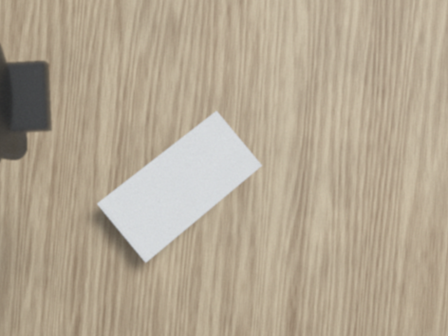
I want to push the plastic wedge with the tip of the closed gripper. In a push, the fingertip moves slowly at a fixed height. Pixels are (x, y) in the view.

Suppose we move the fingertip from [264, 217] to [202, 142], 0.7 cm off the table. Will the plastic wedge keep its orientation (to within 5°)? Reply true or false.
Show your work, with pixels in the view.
In the view, it goes mostly up.
The center of mass is at [167, 197].
The push's line passes right of the center of mass.
Pushing up, right of the center of mass, turns it counterclockwise.
Answer: false
